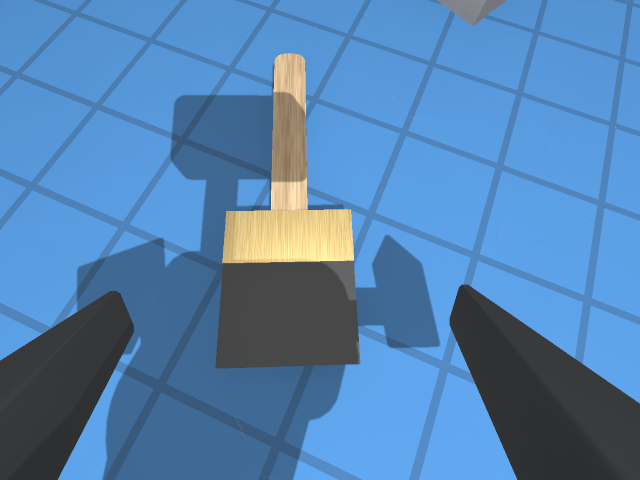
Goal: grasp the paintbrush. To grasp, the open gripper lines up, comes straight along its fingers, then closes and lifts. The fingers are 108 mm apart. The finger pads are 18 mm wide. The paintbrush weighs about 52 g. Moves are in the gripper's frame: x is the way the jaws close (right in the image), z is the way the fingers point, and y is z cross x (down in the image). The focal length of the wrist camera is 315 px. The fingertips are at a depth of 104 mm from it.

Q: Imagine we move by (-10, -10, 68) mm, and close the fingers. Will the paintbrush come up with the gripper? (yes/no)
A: yes

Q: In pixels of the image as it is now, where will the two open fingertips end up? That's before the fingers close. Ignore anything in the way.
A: (166, 197) and (384, 195)

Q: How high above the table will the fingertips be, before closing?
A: 13 mm
